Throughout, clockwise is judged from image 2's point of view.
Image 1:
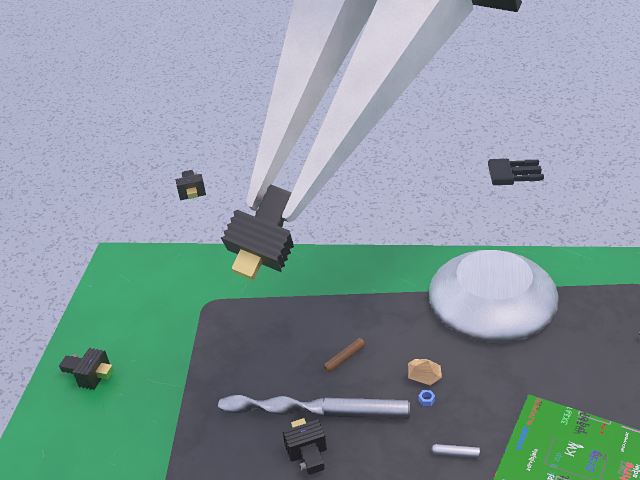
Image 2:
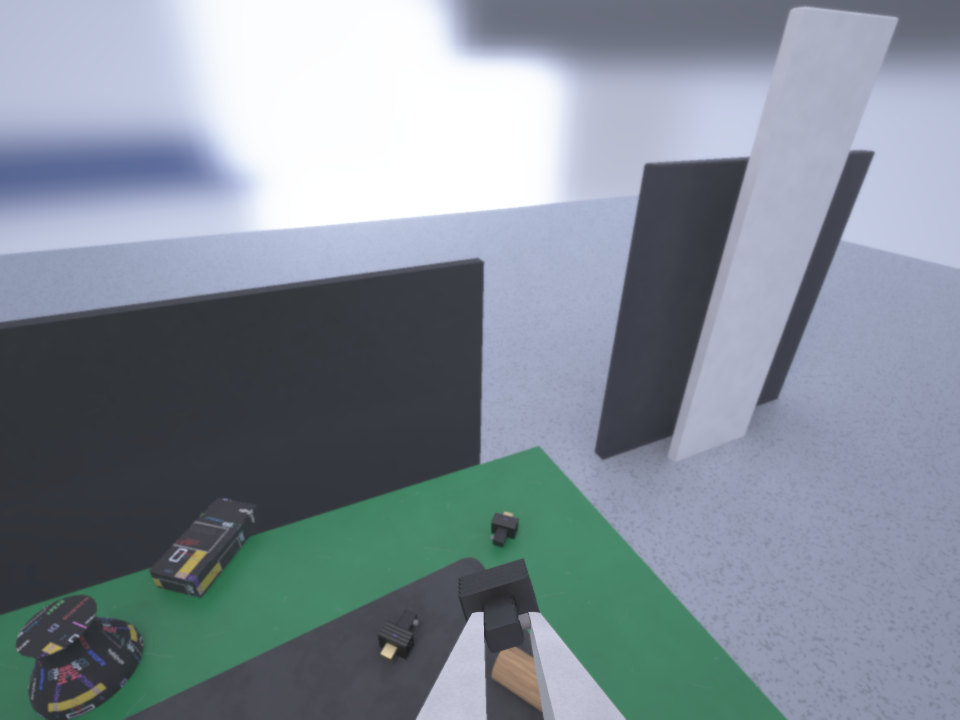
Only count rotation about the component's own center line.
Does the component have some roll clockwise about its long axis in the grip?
no
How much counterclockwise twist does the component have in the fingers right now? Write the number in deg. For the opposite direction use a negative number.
+16
